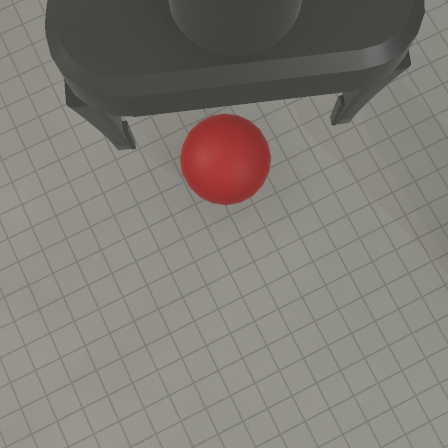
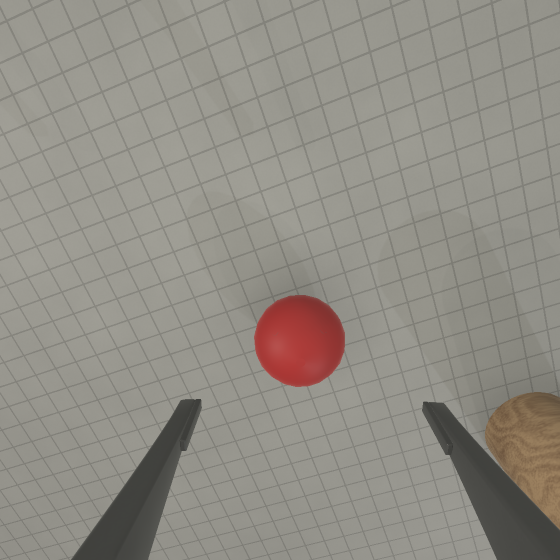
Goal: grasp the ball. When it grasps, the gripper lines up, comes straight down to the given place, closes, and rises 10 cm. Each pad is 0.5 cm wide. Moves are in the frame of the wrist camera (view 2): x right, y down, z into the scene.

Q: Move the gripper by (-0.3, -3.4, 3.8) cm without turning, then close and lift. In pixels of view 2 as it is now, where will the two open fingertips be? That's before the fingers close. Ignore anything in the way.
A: (210, 317) and (389, 318)

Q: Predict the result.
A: It slips out of the fingers as they lift.

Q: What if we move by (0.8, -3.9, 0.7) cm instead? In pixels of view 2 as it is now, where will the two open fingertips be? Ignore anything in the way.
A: (222, 314) and (434, 315)

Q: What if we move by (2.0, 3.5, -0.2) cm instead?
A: (247, 485) and (471, 489)

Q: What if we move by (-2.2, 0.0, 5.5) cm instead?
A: (184, 372) and (349, 374)

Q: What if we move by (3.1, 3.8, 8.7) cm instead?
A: (274, 417) and (419, 419)

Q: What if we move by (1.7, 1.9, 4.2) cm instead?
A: (248, 413) and (424, 415)

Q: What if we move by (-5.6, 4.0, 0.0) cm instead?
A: (76, 492) and (295, 496)

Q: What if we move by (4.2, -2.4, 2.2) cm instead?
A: (294, 340) and (489, 342)
